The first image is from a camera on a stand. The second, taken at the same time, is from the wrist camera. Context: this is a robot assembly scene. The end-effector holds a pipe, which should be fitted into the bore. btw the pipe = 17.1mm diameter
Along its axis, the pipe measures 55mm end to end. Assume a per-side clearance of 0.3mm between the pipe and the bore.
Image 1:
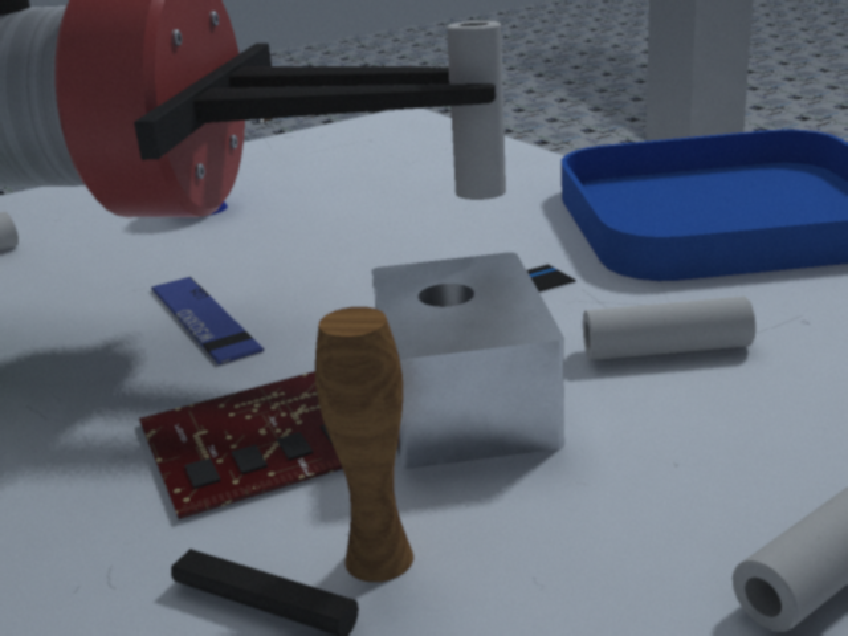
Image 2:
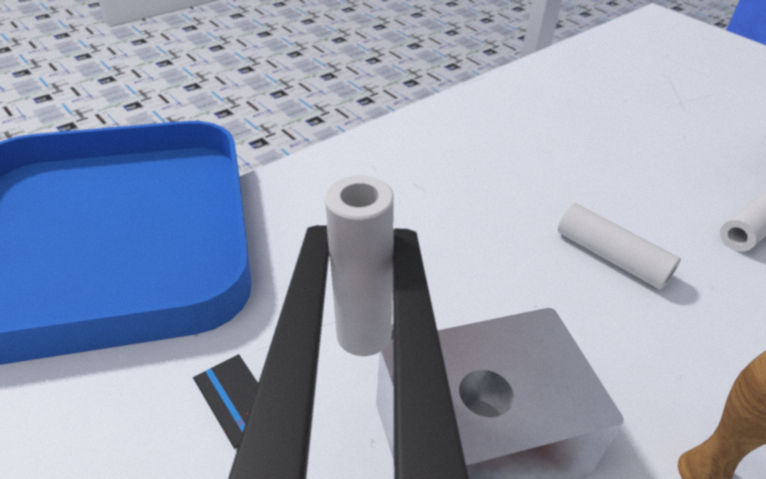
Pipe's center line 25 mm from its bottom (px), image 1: (477, 118)
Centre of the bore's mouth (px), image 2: (486, 392)
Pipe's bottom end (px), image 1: (480, 192)
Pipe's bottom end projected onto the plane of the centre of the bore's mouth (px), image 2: (362, 370)

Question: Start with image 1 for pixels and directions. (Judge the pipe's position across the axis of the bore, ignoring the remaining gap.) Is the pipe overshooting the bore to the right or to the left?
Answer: right

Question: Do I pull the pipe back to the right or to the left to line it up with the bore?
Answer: left
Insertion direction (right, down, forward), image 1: [0.07, 0.90, 0.43]

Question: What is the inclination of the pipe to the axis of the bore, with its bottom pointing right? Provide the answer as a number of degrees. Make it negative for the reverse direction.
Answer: -0.4

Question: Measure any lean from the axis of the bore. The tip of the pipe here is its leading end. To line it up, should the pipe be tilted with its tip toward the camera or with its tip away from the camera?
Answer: Tilt it 2.6° with its tip away from the camera.

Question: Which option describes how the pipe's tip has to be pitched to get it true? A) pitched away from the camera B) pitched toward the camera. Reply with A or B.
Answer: A
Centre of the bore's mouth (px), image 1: (446, 294)
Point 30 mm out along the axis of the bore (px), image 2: (503, 335)
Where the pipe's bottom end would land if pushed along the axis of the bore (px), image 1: (483, 246)
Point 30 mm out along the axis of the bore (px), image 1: (440, 203)

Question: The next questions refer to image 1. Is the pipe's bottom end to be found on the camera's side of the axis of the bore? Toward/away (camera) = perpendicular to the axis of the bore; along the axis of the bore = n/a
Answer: No

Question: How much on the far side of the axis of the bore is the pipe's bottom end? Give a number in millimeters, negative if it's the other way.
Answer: 39
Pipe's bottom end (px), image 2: (364, 333)
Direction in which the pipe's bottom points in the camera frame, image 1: [0.06, 0.92, 0.39]

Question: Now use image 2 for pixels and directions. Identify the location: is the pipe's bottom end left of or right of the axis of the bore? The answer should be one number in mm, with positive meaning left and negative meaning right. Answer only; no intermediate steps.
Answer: 41

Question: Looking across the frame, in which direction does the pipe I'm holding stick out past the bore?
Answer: To the left.
